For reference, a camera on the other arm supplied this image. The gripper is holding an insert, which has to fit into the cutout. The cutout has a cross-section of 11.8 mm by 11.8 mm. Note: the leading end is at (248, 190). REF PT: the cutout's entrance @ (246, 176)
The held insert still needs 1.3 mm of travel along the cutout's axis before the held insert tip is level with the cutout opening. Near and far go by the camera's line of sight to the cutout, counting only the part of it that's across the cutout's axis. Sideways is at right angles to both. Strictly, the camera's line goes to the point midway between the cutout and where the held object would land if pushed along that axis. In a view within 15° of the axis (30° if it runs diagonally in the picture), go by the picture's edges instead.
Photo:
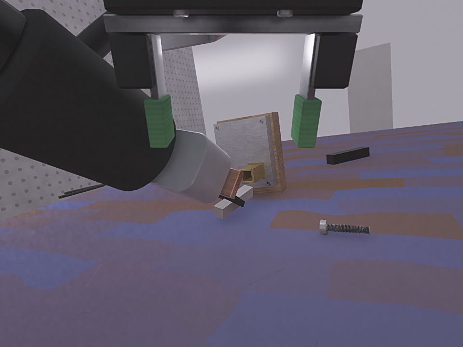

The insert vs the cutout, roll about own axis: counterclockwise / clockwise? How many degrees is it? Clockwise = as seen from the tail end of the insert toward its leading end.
Can't tell exactly from this view: probably between 33° clockwise and 5° clockwise. I'd look again from closer, or from another side.
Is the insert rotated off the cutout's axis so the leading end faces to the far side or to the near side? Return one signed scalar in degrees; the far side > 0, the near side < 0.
-8
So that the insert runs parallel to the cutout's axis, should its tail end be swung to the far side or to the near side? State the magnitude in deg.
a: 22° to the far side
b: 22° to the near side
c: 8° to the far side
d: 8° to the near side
d
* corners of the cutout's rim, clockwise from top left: (241, 171), (250, 171), (252, 181), (243, 181)
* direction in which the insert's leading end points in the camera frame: [0.58, -0.33, 0.75]
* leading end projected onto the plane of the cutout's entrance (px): (249, 190)
